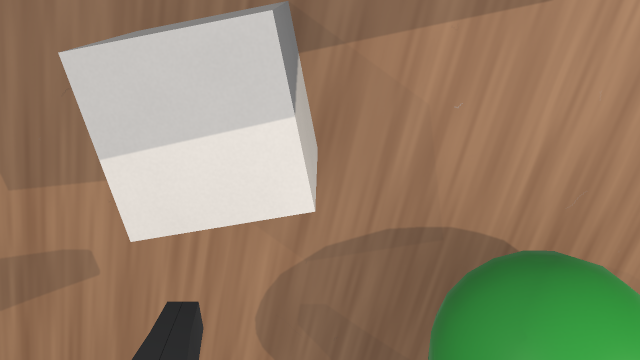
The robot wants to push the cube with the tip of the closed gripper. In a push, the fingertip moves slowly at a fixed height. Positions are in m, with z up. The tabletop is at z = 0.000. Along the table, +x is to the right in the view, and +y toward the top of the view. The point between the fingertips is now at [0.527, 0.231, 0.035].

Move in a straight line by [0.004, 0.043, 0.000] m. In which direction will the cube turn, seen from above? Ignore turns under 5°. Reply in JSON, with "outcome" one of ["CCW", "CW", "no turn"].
{"outcome": "CW"}

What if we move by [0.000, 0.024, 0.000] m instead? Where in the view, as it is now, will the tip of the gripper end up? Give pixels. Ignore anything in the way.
[176, 229]

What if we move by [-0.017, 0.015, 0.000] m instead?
[114, 263]

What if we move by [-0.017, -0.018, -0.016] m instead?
[152, 324]
